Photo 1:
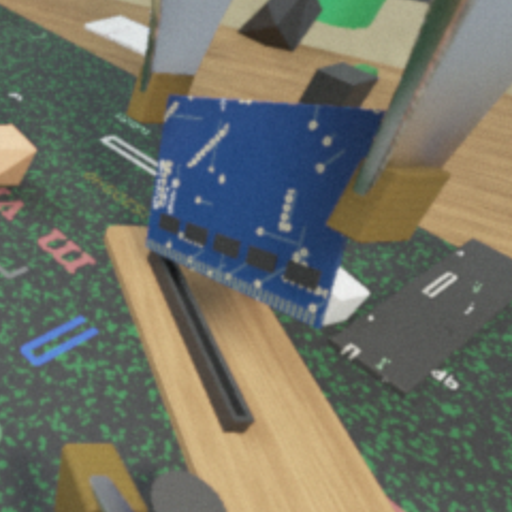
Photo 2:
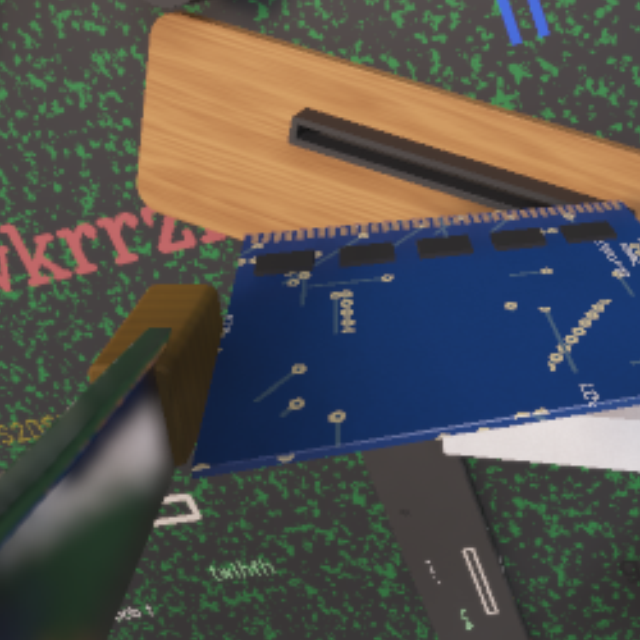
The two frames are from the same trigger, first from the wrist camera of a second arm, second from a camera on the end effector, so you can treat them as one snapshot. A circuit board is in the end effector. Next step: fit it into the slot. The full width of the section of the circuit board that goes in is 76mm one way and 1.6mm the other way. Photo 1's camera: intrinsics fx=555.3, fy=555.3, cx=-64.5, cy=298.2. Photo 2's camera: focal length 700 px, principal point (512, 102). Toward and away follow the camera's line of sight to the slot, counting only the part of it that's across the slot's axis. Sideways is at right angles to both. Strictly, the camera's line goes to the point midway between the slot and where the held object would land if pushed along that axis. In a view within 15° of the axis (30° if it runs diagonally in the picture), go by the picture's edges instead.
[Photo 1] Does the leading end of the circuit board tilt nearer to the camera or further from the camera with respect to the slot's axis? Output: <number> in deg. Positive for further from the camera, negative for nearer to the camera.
-15
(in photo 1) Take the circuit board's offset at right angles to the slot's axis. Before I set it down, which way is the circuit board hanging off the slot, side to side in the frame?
Left
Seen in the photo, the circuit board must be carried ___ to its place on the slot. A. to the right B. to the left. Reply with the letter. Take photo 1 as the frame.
A
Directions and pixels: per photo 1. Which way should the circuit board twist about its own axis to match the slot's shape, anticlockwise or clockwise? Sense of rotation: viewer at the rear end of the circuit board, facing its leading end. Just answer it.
clockwise
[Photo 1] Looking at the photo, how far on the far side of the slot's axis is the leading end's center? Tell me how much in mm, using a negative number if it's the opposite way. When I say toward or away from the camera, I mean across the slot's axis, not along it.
1.3
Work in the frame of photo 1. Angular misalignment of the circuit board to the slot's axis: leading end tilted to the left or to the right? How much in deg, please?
right, 18 degrees
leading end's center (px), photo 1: (217, 280)
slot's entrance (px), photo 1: (196, 320)
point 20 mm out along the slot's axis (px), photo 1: (222, 278)
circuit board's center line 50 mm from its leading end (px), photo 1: (250, 122)
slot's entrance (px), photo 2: (457, 182)
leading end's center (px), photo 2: (444, 219)
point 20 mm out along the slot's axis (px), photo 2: (433, 222)
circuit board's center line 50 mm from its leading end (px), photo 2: (499, 390)
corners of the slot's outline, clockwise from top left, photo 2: (298, 125), (626, 228), (621, 241), (295, 138)
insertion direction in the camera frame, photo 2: [0.16, -0.29, 0.94]
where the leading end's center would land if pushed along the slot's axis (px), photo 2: (464, 184)
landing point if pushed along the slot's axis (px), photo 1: (194, 316)
